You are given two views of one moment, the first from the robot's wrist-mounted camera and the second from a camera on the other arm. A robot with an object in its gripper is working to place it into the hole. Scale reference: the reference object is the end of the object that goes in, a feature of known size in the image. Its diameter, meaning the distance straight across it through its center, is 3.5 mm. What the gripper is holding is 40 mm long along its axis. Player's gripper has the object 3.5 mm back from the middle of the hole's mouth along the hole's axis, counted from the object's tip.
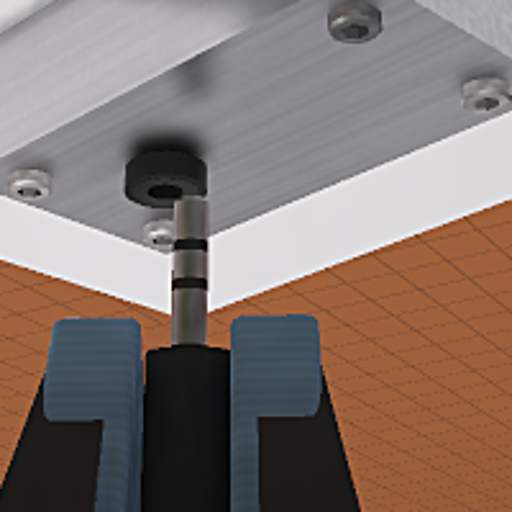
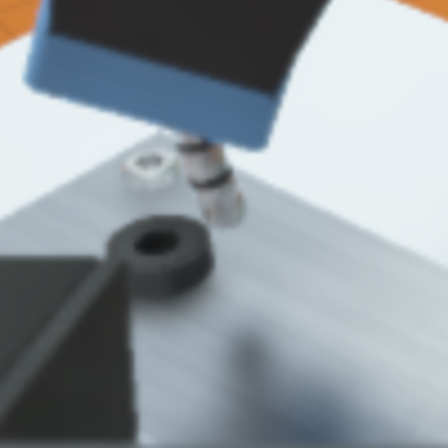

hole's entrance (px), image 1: (165, 191)
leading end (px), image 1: (191, 198)
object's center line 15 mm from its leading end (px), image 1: (188, 364)
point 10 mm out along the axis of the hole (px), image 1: (162, 289)
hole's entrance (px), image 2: (157, 243)
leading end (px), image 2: (228, 220)
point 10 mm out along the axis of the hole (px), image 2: (137, 140)
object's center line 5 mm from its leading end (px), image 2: (209, 170)
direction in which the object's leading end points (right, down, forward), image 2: [0.21, 0.77, 0.61]
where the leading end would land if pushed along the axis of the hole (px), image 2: (235, 256)
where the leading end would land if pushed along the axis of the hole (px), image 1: (192, 164)

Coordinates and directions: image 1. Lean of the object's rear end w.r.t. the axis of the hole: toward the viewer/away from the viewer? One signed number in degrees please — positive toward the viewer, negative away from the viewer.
-9.8

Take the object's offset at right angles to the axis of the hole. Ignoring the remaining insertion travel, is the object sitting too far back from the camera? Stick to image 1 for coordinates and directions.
No.

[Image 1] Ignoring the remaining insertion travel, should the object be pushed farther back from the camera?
Yes.

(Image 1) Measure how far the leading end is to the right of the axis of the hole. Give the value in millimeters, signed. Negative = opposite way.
3

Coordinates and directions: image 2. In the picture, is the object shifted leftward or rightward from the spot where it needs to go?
It's shifted rightward.

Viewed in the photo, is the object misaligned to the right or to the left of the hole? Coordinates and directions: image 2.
Right
